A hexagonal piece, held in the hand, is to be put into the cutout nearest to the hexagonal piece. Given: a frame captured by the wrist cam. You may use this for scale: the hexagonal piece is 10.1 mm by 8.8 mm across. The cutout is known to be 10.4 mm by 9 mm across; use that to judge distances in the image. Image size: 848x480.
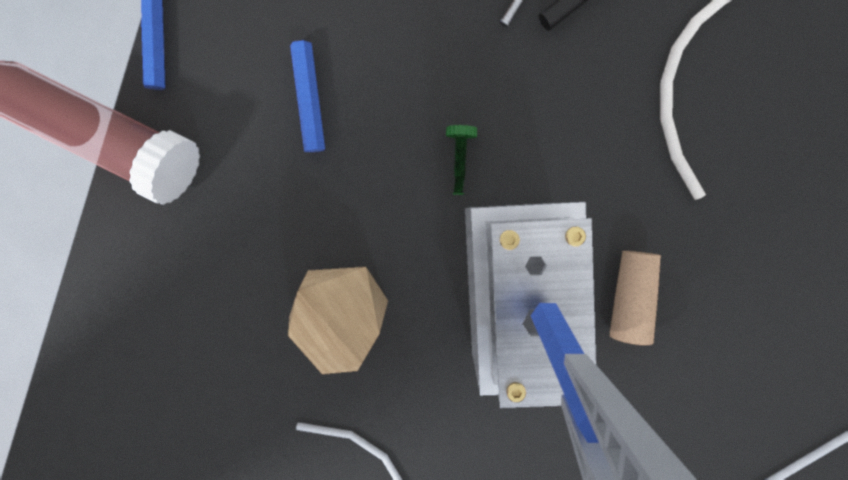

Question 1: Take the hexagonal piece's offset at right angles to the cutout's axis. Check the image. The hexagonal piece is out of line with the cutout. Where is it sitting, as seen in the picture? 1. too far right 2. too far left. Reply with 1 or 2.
1
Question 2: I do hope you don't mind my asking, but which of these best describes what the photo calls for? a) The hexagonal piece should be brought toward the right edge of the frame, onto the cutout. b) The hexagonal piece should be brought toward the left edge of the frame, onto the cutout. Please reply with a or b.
b
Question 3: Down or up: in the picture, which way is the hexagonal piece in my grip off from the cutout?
up
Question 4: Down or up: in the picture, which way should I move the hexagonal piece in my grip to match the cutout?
down
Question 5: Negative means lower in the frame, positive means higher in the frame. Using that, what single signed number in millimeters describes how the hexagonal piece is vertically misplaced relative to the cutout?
+4.6 mm
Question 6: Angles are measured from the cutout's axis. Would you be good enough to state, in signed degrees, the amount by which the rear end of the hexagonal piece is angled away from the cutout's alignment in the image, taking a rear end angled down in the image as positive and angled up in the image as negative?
+14.2°
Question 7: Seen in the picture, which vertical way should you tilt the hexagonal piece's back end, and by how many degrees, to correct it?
Up, 14.2°
